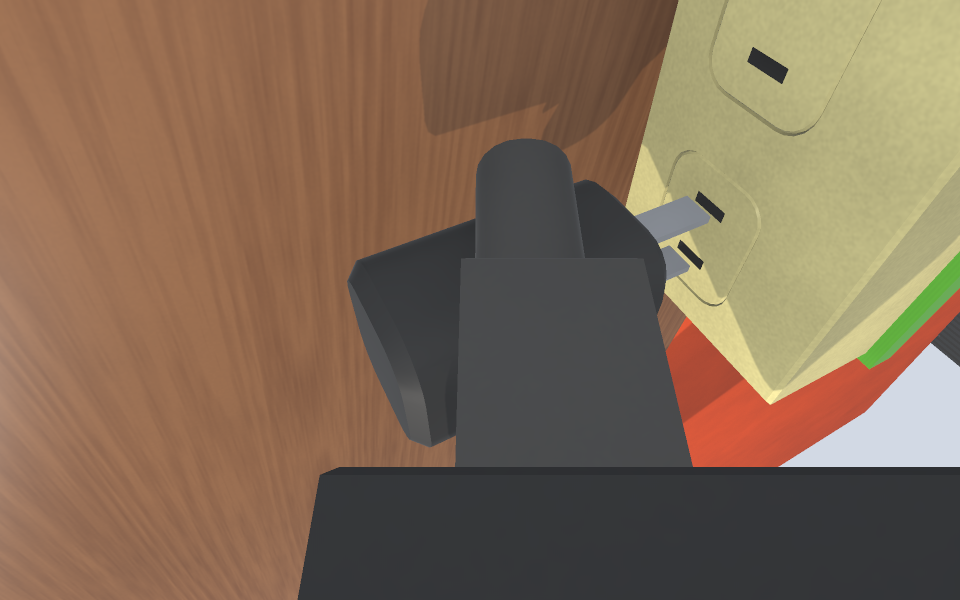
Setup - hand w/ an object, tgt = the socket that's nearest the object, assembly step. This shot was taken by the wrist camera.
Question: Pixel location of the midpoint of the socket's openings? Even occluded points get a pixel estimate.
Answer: (699, 231)

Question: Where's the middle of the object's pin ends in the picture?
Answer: (689, 234)

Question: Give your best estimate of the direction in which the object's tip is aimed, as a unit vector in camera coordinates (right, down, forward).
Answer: [0.89, -0.36, 0.28]

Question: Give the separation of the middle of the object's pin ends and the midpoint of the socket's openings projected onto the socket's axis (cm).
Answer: 0.39 cm

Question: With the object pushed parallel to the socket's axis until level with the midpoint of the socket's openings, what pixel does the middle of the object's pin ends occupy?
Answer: (705, 227)

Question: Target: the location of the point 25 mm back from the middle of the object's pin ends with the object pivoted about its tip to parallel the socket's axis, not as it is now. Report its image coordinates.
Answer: (577, 280)

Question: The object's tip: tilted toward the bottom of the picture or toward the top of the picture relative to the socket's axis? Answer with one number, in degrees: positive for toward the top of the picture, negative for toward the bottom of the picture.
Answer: 0

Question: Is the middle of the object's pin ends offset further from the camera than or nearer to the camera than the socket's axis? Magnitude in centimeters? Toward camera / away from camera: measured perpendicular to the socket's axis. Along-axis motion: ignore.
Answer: Nearer, 0.20 cm

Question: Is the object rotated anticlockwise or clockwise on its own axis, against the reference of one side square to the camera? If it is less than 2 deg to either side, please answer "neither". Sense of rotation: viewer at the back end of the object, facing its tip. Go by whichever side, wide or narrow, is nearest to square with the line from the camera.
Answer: Anticlockwise

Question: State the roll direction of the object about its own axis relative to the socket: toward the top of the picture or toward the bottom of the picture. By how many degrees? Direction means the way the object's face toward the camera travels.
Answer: 0 deg

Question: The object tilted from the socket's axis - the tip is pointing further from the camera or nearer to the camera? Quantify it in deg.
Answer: 0 deg

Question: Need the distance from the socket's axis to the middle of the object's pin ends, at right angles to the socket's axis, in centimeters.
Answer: 0.20 cm
